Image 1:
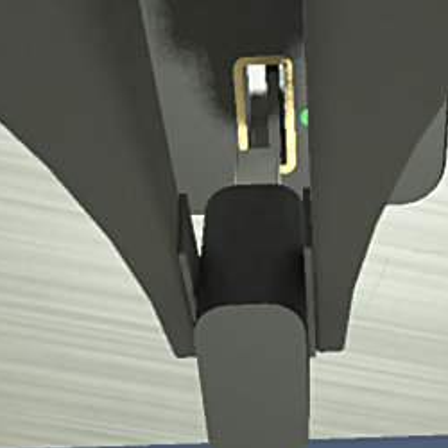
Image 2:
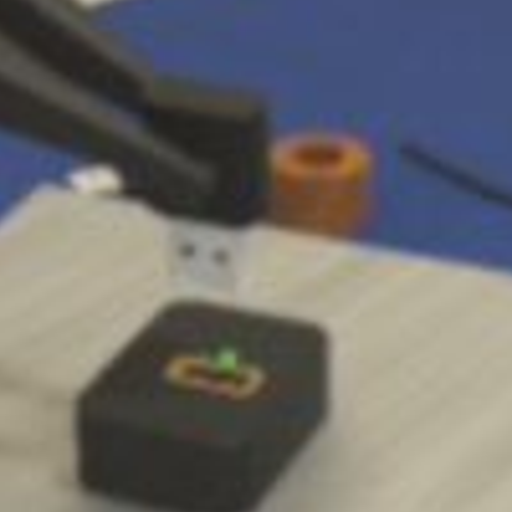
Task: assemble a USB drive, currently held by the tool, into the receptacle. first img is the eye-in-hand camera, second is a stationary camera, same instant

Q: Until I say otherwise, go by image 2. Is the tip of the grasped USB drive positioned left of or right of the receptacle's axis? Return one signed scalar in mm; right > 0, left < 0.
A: 0

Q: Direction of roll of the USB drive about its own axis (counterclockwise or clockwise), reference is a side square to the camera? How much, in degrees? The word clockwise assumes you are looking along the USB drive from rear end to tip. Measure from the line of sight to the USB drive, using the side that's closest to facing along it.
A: Unclear from this view: somewhere between 39° clockwise and 8° clockwise. A closer look or another angle would help.

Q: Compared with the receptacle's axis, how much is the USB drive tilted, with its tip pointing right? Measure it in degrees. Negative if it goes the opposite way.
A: 0
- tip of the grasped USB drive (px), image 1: (261, 199)
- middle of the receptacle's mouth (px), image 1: (265, 117)
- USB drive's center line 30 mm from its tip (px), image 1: (254, 382)
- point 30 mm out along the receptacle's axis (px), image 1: (260, 270)
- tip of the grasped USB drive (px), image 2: (211, 279)
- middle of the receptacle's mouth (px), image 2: (214, 375)
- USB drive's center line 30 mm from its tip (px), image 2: (205, 102)
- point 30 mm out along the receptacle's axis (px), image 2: (209, 205)
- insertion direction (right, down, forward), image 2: [-0.04, 0.86, 0.51]
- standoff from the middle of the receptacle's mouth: 17 mm
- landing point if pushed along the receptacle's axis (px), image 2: (214, 375)
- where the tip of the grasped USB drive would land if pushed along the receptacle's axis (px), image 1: (264, 117)
